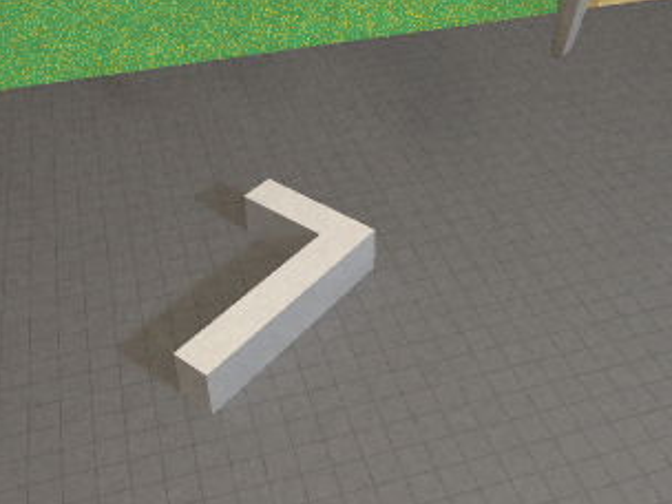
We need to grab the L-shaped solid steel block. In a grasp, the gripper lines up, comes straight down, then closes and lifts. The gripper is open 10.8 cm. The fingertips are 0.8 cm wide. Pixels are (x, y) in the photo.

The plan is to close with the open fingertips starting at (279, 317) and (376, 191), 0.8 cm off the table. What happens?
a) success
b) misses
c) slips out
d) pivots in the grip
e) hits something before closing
e
